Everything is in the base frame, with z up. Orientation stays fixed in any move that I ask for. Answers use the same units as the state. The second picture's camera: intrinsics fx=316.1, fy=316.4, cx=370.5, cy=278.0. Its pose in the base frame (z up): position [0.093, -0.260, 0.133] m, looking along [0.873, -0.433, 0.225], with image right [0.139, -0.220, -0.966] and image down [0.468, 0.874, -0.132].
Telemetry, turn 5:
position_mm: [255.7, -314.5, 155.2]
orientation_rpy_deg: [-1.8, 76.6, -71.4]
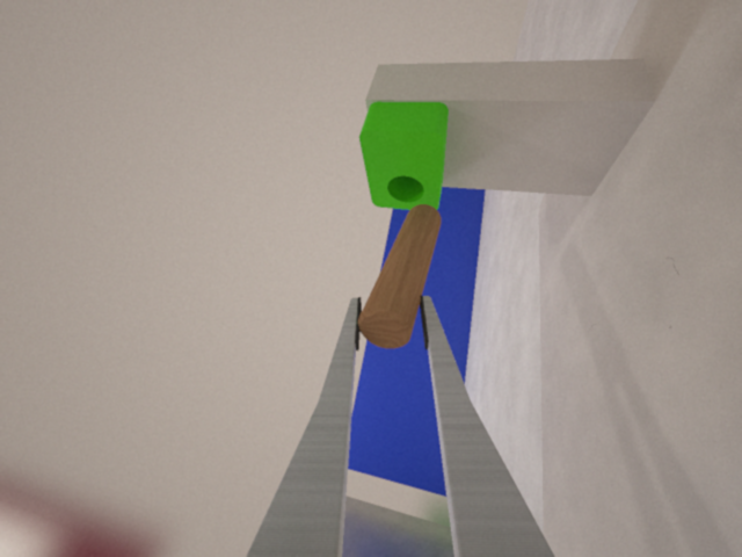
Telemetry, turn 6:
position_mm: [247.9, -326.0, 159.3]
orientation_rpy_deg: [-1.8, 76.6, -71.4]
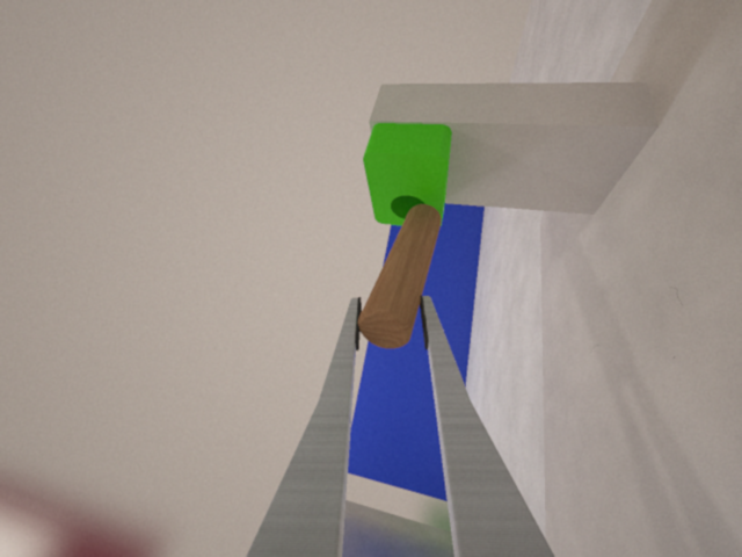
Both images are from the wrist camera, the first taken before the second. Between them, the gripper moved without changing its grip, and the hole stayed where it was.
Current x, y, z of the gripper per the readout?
[247.9, -326.0, 159.3]
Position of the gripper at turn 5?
[255.7, -314.5, 155.2]
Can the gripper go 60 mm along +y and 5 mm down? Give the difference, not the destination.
[0.0, 60.0, -5.0]
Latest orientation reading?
[-1.8, 76.6, -71.4]
